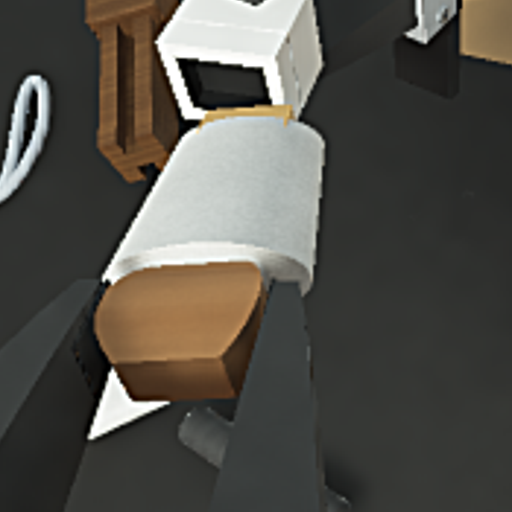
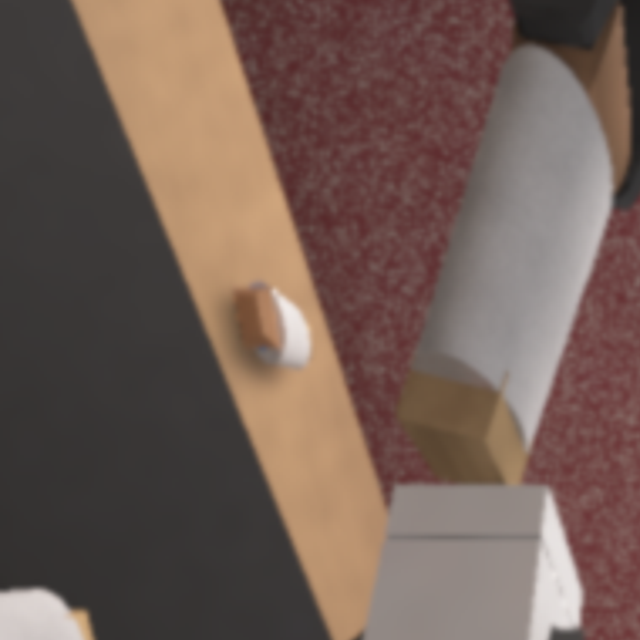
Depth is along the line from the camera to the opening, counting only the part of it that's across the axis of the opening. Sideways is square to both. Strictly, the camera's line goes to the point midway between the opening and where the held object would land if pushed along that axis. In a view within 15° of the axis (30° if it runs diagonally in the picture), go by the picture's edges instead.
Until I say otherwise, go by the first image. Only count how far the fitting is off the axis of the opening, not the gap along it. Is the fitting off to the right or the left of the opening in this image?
The right
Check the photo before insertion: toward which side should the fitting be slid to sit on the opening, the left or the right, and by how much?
The left, 9.0 mm
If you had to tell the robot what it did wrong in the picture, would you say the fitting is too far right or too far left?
I'd say it's too far right.
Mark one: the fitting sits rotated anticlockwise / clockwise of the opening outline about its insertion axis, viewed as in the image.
anticlockwise
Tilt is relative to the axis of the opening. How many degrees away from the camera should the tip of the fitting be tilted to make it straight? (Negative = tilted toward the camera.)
-18°
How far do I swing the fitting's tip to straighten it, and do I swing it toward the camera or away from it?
18°, toward the camera
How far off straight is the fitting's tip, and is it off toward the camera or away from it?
18°, away from the camera
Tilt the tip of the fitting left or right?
Right
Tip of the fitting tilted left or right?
Left
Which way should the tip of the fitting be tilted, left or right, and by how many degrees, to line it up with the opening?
Right, 4 degrees
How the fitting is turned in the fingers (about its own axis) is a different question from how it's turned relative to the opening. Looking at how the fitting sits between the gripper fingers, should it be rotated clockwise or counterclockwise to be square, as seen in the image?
Clockwise
